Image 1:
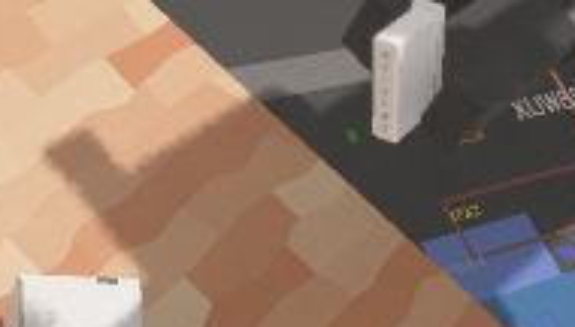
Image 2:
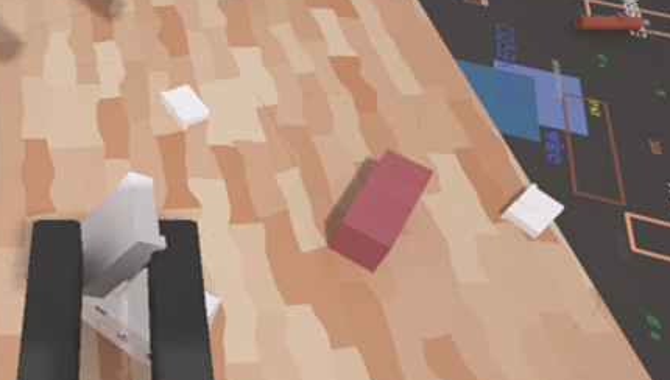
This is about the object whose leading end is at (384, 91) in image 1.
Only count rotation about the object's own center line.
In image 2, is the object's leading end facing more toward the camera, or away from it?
away
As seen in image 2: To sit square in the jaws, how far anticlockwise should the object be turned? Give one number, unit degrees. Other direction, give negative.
+30
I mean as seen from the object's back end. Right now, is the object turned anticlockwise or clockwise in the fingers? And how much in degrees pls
clockwise, 30°
